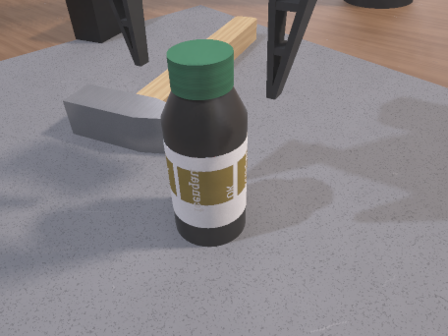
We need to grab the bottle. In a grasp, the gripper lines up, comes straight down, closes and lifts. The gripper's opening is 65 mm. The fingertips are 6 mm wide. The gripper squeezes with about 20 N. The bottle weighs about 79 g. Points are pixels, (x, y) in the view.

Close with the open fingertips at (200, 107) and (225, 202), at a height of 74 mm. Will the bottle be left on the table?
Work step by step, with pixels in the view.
Way in: a finger hits the bottle at (202, 48).
Answer: Yes.
